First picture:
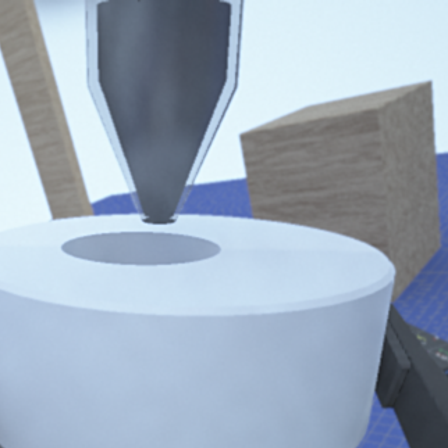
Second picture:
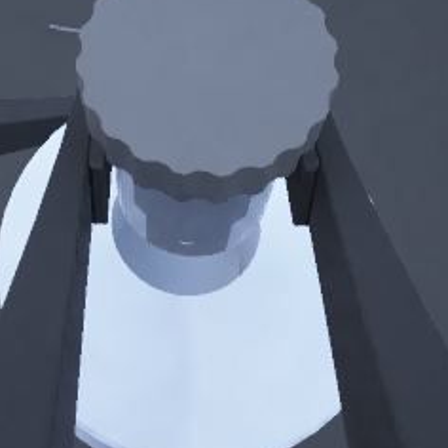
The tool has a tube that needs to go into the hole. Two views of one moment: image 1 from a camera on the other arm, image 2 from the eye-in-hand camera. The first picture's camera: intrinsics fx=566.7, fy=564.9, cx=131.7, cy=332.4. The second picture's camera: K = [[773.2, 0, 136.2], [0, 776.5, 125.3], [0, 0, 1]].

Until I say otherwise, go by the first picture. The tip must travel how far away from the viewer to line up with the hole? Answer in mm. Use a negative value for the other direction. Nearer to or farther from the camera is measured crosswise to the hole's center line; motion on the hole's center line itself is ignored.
0.3
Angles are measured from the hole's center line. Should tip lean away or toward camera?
toward
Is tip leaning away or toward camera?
away
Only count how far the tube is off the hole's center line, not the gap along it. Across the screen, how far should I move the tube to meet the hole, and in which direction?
2.5 mm to the left
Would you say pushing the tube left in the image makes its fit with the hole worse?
No
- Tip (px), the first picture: (158, 220)
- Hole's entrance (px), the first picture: (140, 246)
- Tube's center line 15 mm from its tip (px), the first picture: (161, 109)
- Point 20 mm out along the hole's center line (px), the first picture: (143, 100)
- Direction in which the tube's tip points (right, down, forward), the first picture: [0.00, 0.91, 0.40]
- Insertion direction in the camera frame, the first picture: [-0.01, 0.94, 0.35]
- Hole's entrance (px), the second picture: (186, 221)
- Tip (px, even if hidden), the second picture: (187, 228)
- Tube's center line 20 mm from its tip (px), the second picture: (193, 176)
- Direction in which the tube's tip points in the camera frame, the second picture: [0.02, 0.45, 0.89]
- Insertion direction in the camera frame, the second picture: [-0.03, 0.45, 0.89]
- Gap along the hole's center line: 3.8 mm
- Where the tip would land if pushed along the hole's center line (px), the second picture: (185, 236)
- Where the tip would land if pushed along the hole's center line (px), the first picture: (158, 246)
